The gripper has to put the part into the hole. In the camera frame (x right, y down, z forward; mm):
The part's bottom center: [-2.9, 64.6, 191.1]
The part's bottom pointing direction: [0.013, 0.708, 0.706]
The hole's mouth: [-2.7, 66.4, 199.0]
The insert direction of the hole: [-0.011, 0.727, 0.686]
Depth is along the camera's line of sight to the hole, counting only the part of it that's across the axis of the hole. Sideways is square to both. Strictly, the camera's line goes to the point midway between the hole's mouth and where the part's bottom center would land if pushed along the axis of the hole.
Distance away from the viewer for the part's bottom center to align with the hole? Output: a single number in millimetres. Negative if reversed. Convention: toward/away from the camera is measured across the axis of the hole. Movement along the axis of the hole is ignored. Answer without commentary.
+4.5

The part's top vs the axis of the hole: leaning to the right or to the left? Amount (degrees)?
1 degree left

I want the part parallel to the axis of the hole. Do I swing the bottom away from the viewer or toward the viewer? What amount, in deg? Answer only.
2 degrees toward
